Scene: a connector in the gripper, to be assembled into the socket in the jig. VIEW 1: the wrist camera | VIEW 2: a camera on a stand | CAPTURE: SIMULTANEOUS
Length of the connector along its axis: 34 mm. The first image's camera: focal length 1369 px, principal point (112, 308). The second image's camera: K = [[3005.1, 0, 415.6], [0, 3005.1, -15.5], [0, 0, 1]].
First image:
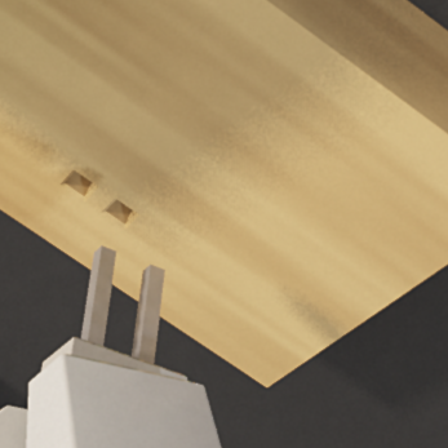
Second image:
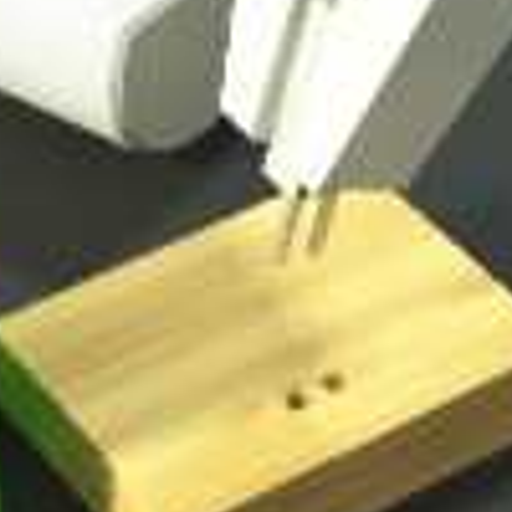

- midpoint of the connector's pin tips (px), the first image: (129, 261)
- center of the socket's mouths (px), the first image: (99, 199)
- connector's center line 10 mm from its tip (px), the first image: (116, 358)
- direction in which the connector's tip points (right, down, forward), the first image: [0.12, -0.87, 0.48]
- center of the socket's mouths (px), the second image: (316, 391)
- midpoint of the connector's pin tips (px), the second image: (294, 259)
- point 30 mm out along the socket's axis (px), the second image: (311, 185)
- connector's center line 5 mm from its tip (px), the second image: (304, 223)
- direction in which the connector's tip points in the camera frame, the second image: [-0.26, 0.85, 0.45]
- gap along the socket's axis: 0.0120 m
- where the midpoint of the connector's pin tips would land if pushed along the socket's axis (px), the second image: (296, 338)
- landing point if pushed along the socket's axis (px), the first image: (170, 173)
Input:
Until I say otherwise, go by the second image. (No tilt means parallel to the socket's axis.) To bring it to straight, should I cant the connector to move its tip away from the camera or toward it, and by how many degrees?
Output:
Tip away from the camera, 6°
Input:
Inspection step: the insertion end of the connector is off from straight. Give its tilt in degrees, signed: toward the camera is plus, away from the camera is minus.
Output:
6°
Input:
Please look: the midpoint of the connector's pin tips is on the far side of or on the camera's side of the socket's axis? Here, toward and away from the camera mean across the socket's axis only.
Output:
far side
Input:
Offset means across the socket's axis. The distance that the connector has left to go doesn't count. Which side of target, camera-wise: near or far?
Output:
Far.
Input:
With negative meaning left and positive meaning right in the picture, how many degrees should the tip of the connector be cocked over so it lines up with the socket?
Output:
15°
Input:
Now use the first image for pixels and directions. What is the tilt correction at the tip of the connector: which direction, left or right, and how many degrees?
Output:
Right, 15°
